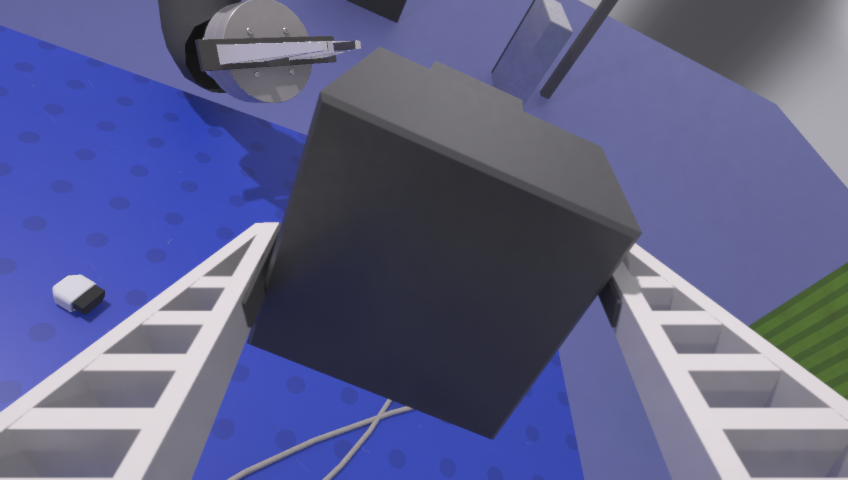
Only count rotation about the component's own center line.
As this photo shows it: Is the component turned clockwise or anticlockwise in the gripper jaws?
Clockwise

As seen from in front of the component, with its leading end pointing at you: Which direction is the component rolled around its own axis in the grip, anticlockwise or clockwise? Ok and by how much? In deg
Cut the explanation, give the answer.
22° anticlockwise

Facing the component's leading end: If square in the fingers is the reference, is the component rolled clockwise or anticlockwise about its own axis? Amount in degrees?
22° anticlockwise
